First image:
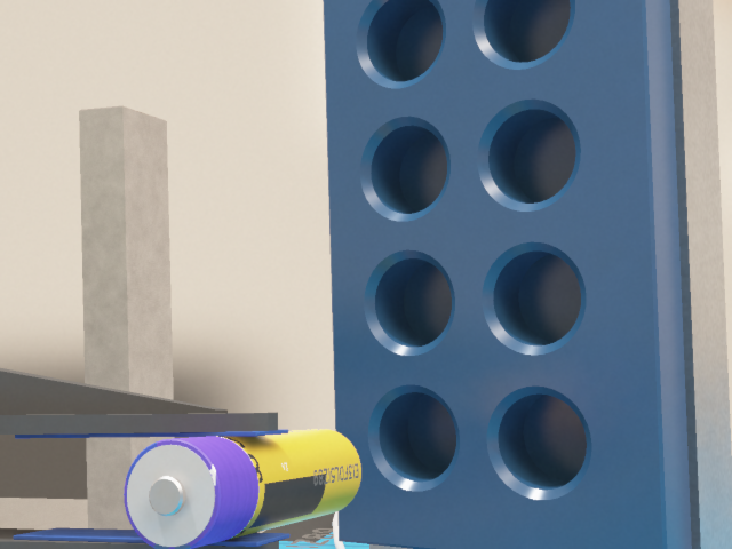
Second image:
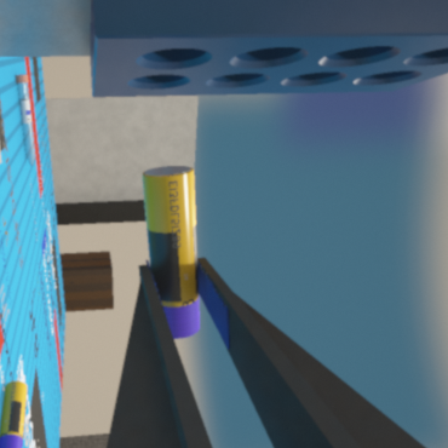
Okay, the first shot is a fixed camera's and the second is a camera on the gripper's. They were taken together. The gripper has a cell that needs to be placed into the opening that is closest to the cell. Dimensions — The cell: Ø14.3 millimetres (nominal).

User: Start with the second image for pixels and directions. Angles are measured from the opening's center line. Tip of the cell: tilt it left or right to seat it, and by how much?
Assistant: Right by 2°

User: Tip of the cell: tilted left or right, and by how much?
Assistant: Left by 2°

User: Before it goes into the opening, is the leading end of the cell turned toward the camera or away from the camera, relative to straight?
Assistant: toward

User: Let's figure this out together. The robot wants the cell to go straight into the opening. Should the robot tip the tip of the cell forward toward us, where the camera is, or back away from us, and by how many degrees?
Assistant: Back away from us, 12 degrees.

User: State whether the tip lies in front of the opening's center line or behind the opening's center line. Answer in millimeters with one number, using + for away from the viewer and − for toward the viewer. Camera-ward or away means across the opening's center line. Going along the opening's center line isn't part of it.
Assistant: -1.7

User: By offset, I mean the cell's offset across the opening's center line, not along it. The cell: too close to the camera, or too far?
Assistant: Too close
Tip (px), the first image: (323, 471)
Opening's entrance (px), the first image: (412, 437)
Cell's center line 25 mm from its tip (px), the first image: (257, 481)
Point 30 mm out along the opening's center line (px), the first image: (323, 457)
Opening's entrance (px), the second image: (174, 59)
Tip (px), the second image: (167, 170)
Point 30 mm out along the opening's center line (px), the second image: (175, 176)
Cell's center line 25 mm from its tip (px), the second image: (173, 255)
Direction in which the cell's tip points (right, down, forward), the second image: [-0.10, -0.90, -0.42]
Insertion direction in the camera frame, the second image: [-0.04, -0.97, -0.22]
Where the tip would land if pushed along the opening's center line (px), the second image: (165, 58)
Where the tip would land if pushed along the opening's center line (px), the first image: (407, 451)

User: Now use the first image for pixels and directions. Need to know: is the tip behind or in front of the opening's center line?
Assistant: Behind

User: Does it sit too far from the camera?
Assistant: Yes.

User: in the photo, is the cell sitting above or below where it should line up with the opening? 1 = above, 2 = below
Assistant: 2

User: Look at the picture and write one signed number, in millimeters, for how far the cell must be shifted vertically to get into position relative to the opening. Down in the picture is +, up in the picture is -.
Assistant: -2.2 mm
